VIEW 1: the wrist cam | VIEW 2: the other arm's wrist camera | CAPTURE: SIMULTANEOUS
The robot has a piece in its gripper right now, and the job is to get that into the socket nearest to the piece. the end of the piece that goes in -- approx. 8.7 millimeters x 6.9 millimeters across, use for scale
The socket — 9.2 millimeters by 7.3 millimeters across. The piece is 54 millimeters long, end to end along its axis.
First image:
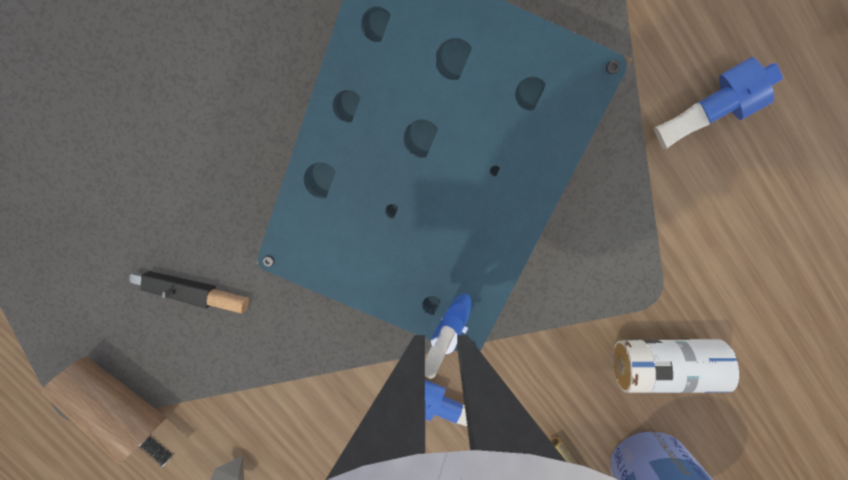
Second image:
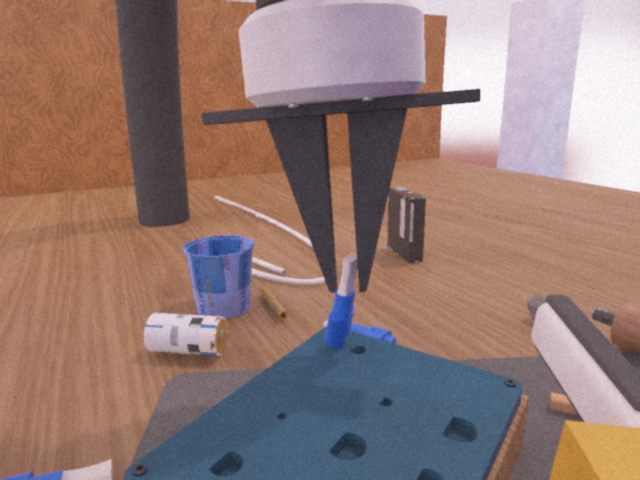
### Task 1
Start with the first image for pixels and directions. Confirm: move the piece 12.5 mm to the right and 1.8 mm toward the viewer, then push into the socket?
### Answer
Not yet. That move goes the wrong way. Tilt the piece's rear end 10° to the right and 5° away from the viewer, pivoting on its tip. Shift the piece 12.5 mm to the left and 1.8 mm toward the viewer. Then guide it straight in.
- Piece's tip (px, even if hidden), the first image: (459, 311)
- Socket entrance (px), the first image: (432, 305)
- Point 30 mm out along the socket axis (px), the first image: (428, 336)
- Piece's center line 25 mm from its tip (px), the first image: (448, 331)
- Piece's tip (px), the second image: (336, 343)
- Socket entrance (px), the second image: (357, 349)
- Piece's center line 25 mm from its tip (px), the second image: (343, 305)
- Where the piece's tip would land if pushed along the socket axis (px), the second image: (336, 345)
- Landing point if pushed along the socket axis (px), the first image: (459, 310)
